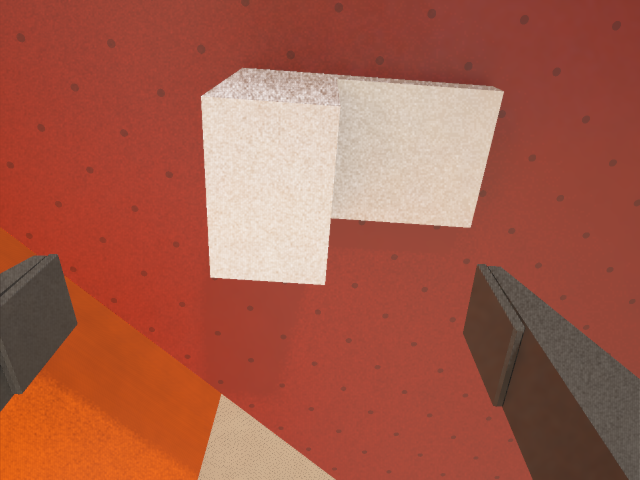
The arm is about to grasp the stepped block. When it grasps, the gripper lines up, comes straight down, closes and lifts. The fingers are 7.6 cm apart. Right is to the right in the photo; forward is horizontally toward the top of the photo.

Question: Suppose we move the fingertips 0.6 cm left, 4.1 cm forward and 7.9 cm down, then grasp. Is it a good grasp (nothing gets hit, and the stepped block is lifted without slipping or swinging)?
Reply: No
